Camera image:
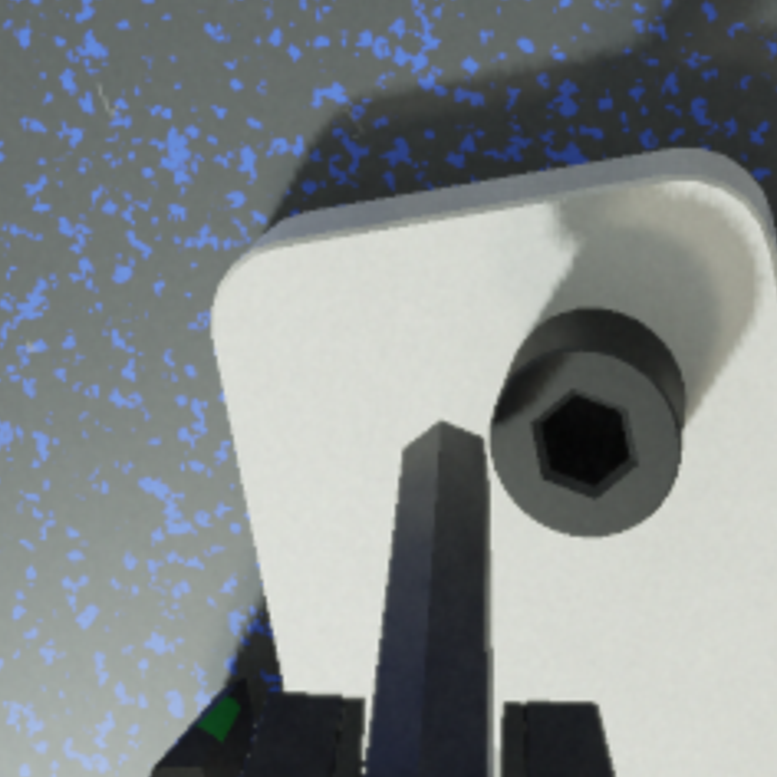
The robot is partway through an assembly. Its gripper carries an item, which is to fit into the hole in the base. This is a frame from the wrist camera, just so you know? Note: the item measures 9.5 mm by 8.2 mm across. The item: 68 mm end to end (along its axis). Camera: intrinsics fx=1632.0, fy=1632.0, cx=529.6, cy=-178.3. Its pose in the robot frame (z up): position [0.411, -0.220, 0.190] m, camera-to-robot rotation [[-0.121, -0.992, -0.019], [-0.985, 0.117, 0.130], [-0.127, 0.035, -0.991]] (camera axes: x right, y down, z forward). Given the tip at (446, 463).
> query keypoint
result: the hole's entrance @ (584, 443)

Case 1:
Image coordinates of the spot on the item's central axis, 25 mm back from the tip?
(440, 580)

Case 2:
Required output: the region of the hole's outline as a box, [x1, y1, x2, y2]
[540, 399, 628, 488]

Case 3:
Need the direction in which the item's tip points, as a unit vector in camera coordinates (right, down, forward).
[-0.03, 0.00, 1.00]

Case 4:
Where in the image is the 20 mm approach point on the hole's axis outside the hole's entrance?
(563, 535)

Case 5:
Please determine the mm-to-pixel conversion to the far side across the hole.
9.5

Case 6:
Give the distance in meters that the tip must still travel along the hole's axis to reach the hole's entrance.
0.0054 m

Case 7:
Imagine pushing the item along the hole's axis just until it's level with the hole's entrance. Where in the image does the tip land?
(455, 441)

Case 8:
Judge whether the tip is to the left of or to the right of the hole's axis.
Left

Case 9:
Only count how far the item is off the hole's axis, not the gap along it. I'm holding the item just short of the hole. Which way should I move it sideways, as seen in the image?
Right.

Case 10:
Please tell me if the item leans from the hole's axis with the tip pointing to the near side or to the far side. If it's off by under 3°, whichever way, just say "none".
Far side

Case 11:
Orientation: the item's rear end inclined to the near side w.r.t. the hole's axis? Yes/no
Yes

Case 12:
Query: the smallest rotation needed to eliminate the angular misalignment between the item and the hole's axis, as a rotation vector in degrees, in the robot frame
[-9, -1, 0]

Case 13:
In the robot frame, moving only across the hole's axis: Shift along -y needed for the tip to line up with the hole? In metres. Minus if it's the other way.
0.0133

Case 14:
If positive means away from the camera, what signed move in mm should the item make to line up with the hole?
-4.5 mm

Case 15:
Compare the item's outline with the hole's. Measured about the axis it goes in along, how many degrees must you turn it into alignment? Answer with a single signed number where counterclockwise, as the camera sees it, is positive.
+4.6 degrees

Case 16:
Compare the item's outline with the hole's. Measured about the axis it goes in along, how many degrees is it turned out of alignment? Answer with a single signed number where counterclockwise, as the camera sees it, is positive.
-4.6 degrees

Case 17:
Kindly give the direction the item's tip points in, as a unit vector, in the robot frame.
[-0.01, 0.16, -0.99]

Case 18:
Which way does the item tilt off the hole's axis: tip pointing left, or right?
Left

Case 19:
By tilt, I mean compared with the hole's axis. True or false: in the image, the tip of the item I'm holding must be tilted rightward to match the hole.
True
